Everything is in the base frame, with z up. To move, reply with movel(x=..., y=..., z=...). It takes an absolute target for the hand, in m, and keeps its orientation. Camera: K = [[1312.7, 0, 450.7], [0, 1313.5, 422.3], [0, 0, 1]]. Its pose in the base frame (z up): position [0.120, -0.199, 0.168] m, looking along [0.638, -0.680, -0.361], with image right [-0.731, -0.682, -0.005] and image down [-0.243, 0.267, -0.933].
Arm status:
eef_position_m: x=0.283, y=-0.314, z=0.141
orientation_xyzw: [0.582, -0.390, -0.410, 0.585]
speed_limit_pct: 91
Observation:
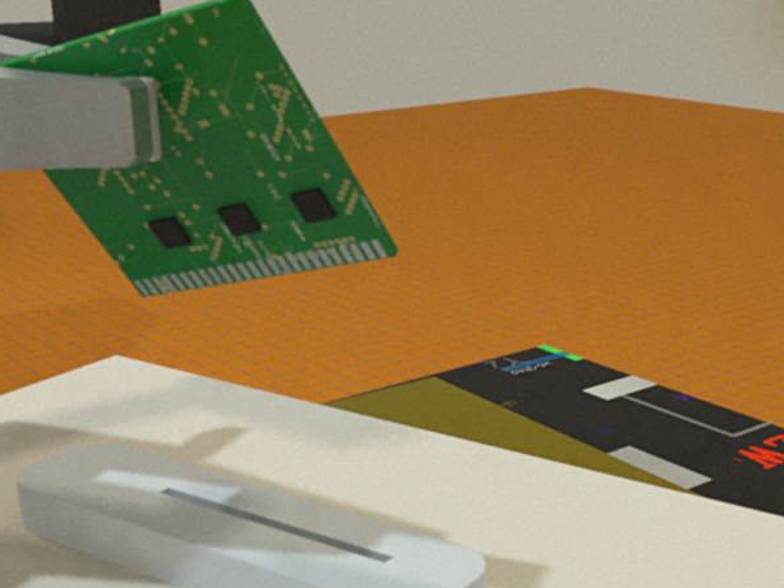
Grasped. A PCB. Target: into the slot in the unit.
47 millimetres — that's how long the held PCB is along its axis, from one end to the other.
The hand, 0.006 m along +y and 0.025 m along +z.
movel(x=0.283, y=-0.308, z=0.166)
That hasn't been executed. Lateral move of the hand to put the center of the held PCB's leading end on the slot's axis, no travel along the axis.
movel(x=0.284, y=-0.313, z=0.141)
